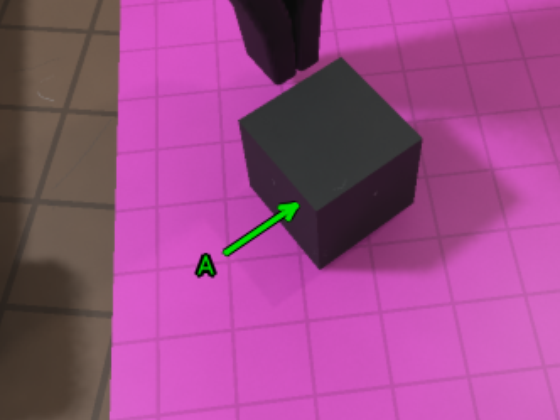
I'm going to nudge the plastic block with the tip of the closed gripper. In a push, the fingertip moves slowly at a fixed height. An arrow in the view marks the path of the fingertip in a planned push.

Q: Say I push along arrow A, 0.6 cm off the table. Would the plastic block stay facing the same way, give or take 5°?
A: Yes.
